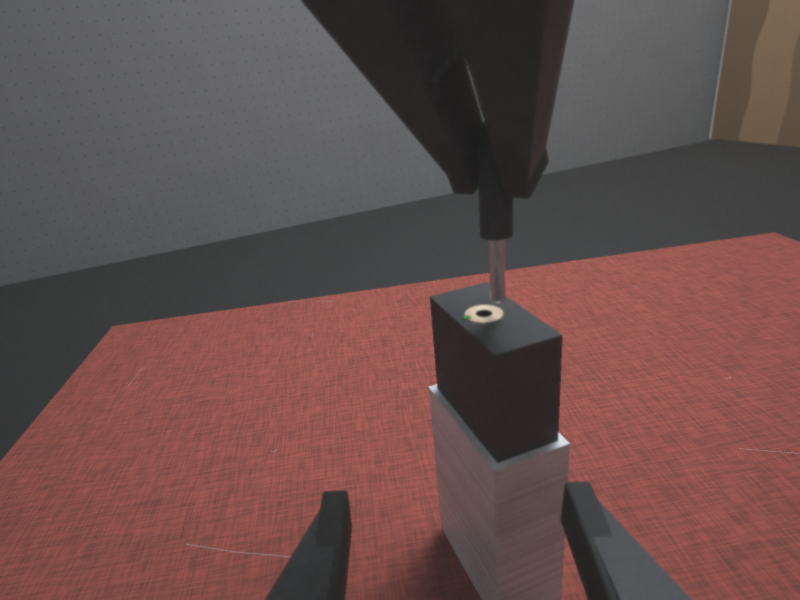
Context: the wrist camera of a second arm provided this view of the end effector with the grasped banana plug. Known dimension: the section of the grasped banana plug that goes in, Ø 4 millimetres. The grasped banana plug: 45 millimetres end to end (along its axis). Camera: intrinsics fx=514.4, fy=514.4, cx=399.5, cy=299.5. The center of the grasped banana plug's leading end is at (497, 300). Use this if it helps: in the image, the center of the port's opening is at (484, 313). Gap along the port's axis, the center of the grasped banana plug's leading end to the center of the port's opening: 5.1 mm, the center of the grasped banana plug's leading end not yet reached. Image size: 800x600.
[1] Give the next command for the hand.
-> Move the grasped banana plug 3.7 mm left and 2.5 mm to the far side. Then slide it straight in.
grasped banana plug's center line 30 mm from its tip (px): (495, 187)
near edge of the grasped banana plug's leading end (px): (497, 302)
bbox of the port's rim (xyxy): [475, 309, 492, 317]
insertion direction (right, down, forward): [0.10, 0.90, 0.42]
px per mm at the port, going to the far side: 1.7
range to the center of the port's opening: 14.2 cm
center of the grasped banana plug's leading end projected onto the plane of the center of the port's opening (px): (498, 317)
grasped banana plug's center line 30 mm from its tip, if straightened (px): (495, 187)
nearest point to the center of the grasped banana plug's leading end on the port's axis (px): (483, 296)
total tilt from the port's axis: 0.0°
